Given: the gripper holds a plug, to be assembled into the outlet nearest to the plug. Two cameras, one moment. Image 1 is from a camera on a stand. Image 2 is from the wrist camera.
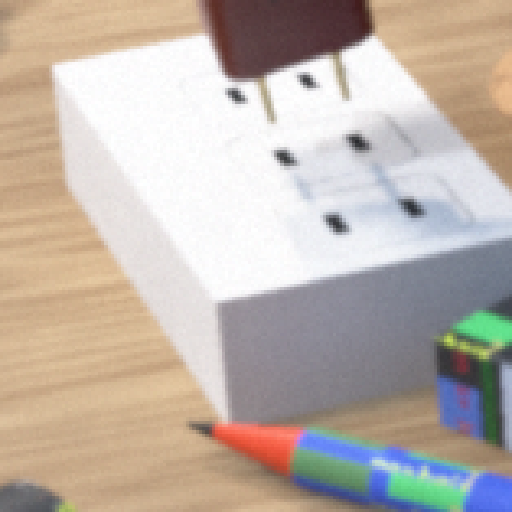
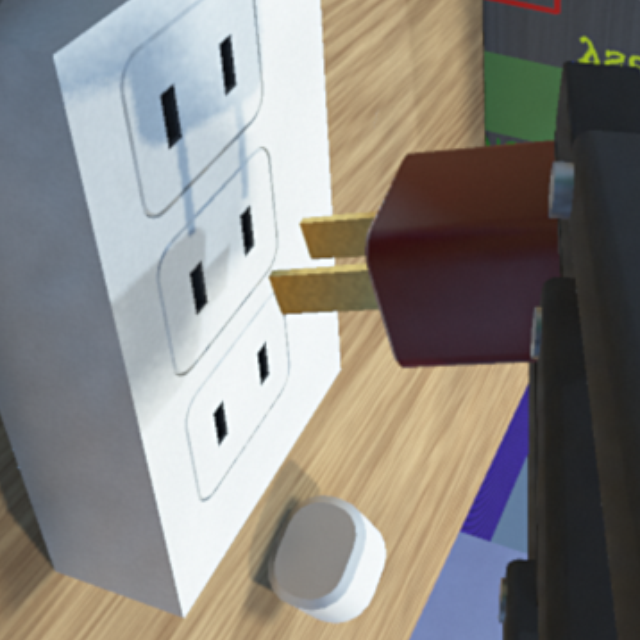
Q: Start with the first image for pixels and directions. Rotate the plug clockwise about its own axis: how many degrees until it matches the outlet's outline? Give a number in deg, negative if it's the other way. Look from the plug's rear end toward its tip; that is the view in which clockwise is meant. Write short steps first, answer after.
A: Across its tip, its midline runs from (264, 116) to (347, 89)
Matched to the outlet, that would run from (265, 118) to (346, 87)
So it's rolled about 4° clockwise
Answer: -4

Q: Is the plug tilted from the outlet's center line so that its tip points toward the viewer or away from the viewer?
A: away

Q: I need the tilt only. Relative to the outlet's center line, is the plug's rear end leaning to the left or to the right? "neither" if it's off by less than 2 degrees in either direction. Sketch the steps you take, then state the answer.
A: Tip at (306, 102)
10 mm back along its center line: (294, 56)
If it were straight, that would be at (300, 45)
The difference has a component of 6.9 px to the left
At about 6.19 px/mm, that's 6.9 / 6.19 = 1.1 mm
Its rear end leans asin(1.1 / 10) = 6° that way, so its tip points to the right
Answer: left

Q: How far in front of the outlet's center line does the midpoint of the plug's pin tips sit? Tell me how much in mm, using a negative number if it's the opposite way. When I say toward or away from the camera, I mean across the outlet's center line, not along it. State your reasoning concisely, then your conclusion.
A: The first image: tip at (306, 102), outlet at (321, 150)
The second image: tip at (290, 264), outlet at (224, 258)
Let g be the gap along the axis, d the offset away from the first image's camera, and s the offset to the right in the first image
s ≈ -1.8 mm
In the first image it looks 7.8 mm out along the axis: 0.91 g + 0.42 d = 7.8
In the second image it looks -1.6 mm across the axis (down is positive): 0.86 d + 0.51 s = -1.6
Solving: g = 8.9 mm, d = -0.8 mm
Answer: 0.8
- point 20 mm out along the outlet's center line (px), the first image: (311, 36)
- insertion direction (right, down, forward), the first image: [0.07, 0.82, 0.57]
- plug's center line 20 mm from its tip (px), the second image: (430, 255)
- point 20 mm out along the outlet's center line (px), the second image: (358, 296)
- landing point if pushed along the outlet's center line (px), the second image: (231, 248)
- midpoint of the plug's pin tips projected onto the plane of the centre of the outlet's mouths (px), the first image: (310, 153)
